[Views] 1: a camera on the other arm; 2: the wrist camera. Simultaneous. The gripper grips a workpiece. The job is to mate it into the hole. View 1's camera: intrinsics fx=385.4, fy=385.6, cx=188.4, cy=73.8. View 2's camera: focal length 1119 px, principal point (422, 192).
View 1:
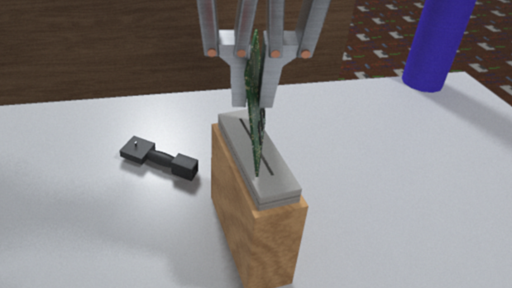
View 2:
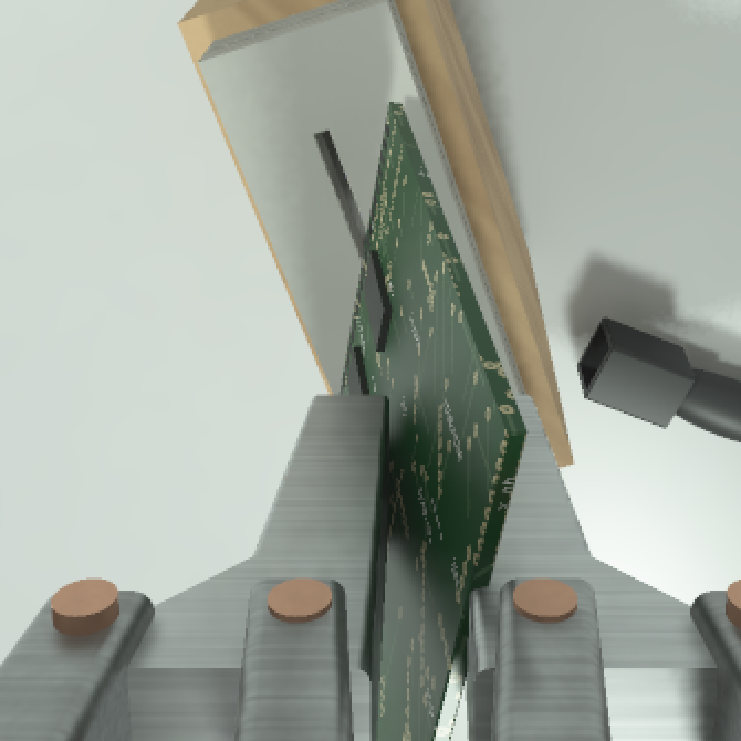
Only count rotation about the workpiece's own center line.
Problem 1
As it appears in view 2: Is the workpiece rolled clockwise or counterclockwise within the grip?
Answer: Clockwise
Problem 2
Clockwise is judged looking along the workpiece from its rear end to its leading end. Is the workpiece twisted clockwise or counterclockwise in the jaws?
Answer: Clockwise
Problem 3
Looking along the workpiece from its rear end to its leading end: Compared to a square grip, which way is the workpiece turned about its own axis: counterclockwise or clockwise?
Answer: Clockwise
